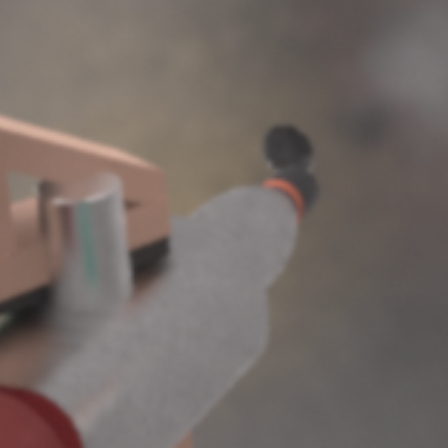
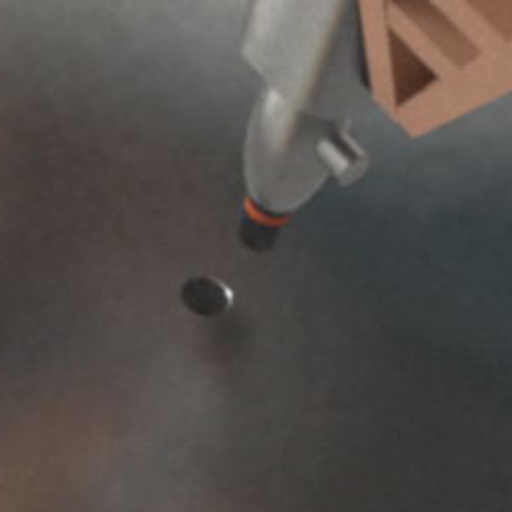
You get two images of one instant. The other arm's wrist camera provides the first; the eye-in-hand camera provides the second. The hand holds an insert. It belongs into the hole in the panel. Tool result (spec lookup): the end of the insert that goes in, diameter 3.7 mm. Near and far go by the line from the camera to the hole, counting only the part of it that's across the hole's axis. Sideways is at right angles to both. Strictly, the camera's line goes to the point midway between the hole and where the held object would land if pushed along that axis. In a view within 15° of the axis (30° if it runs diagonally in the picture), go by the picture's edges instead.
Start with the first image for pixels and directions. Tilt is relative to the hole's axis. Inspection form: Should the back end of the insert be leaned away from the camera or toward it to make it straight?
The back end should be leaned 1.7° away from the camera.

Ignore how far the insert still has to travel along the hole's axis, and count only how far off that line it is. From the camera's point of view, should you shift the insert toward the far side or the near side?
The far side

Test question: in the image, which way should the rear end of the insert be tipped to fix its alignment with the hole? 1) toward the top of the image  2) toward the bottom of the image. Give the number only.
1

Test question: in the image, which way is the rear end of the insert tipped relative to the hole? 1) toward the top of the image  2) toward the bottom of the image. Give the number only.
2

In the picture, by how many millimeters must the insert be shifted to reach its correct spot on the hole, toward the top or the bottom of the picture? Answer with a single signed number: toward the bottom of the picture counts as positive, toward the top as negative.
-2.6 mm

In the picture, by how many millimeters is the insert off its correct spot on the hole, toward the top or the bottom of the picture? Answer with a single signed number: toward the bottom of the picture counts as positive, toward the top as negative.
+2.6 mm

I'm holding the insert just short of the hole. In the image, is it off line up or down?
down
